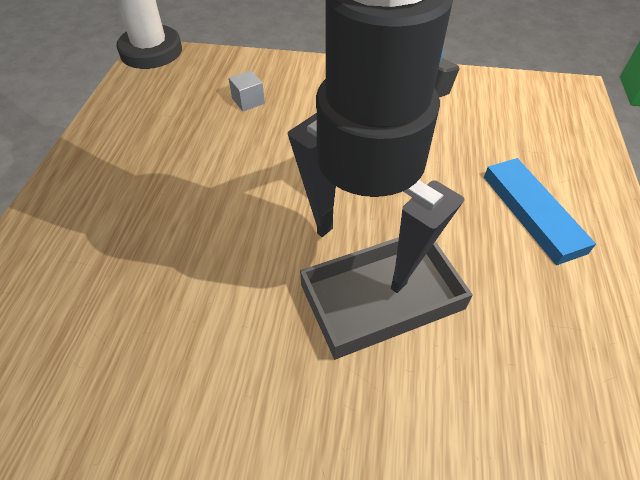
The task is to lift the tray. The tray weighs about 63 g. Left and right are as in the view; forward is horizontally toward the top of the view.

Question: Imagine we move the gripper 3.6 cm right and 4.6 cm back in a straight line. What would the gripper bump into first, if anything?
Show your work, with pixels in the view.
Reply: Path of the gripper's tip: (360, 257) to (403, 299)
Height above the table: 1.8 cm to 1.8 cm
After 2.6 cm, a finger hits the tray at (420, 310).
Answer: The tray
